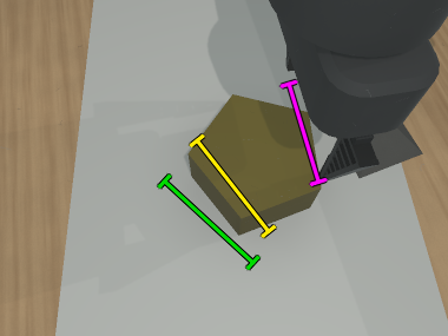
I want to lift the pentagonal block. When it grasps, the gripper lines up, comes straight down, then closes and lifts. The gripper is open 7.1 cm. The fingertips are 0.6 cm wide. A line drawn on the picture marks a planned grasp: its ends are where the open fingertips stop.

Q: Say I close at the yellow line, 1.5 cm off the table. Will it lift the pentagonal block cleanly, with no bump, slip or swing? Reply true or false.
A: true
